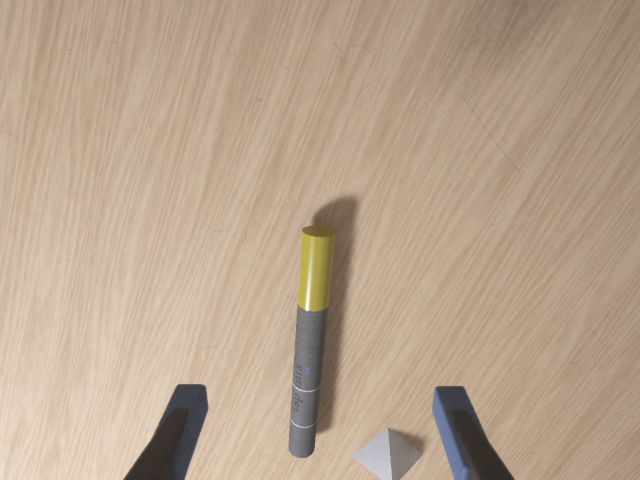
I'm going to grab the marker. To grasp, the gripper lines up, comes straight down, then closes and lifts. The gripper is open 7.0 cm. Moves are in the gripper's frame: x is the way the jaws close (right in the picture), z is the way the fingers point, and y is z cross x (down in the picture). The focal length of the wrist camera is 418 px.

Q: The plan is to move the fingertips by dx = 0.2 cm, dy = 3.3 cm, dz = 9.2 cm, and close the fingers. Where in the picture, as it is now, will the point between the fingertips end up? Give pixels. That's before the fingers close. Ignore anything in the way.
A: (323, 324)

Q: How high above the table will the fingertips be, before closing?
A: 0.3 cm

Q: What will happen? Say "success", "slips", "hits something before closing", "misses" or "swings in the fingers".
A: success
